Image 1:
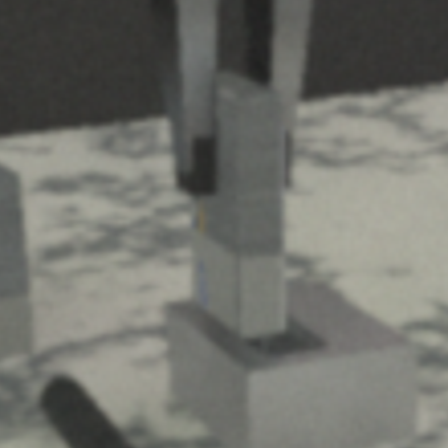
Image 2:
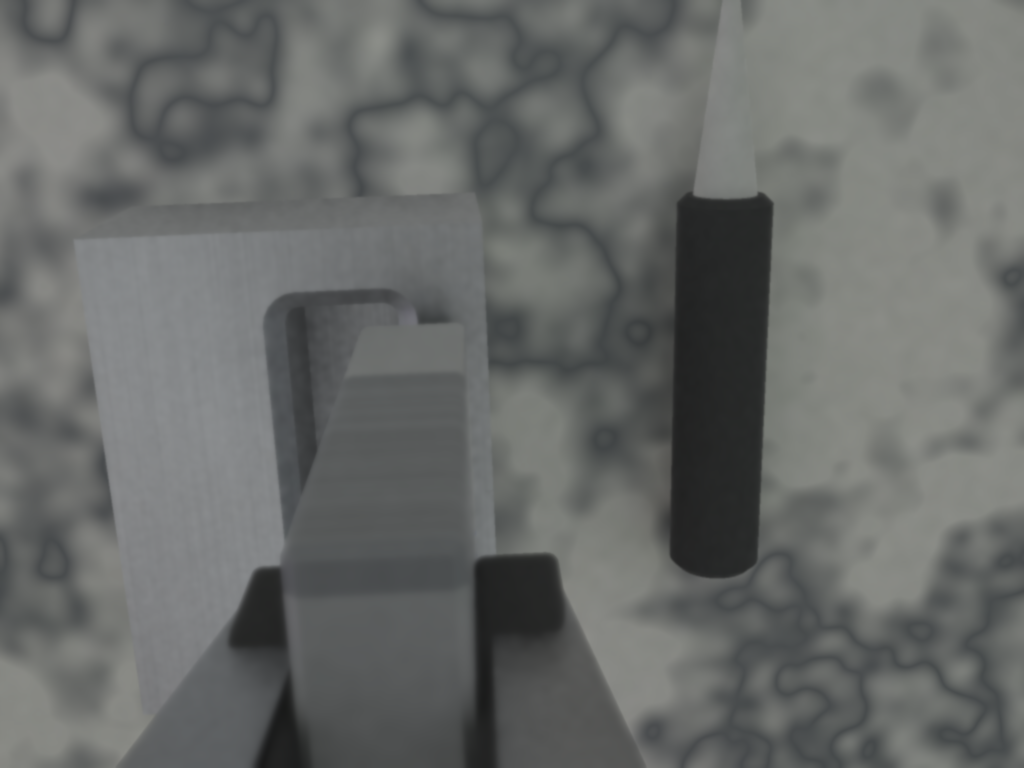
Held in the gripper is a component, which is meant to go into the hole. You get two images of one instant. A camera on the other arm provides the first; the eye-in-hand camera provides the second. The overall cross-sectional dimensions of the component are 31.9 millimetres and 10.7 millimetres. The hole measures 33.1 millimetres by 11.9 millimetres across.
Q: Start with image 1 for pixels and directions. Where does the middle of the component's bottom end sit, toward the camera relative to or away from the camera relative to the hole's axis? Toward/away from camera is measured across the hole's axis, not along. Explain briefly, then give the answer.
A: Image 1: tip at (236, 316), hole at (268, 328)
Image 2: tip at (421, 470), hole at (351, 458)
Let g be the gap along the axis, d the offset away from image 1's camera, and s the offset to the right in image 1
s ≈ -7.2 mm
In image 1 it looks 2.9 mm out along the axis: 0.95 g + 0.33 d = 2.9
In image 2 it looks -0.1 mm out along the axis: 0.36 g + 0.93 d - 0.11 s = -0.1
Solving: g = 3.9 mm, d = -2.5 mm
Final answer: toward
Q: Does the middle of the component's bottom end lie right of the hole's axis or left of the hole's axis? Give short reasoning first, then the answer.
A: Tip at (236, 316), hole at (268, 328)
Gap along the axis ≈ 4.0 mm
Pushed straight in, it lands at (237, 332)
Its miss has a component of 31.1 px left
Scale that way ≈ 4.33 px/mm
Offset = 31.1 / 4.33 = 7.2 mm
Final answer: left
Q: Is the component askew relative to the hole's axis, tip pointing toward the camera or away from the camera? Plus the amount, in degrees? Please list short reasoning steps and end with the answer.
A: If it were straight, the component would be seen about 71° from end-on
It's seen about 72° from end-on
Its tail end leans 72 - 71 = 1° away from the camera, so its tip points toward the camera
Final answer: toward, 1°
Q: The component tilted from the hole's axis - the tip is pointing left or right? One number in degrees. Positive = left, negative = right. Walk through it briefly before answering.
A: Tip at (236, 316)
50 mm back along its center line: (234, 99)
If it were straight, that would be at (228, 99)
The difference has a component of 5.5 px right
At about 4.59 px/mm, that's 5.5 / 4.59 = 1.2 mm
Its tail end leans asin(1.2 / 50) = 1° that way, so its tip points left
Final answer: 1
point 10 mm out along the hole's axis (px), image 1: (267, 287)
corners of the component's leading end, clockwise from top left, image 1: (195, 300), (231, 295), (281, 333), (242, 338)
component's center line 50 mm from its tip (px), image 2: (393, 751)
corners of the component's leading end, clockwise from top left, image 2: (367, 332), (458, 328), (471, 598), (387, 603)
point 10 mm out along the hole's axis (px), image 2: (344, 494)
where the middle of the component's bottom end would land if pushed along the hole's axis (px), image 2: (422, 457)
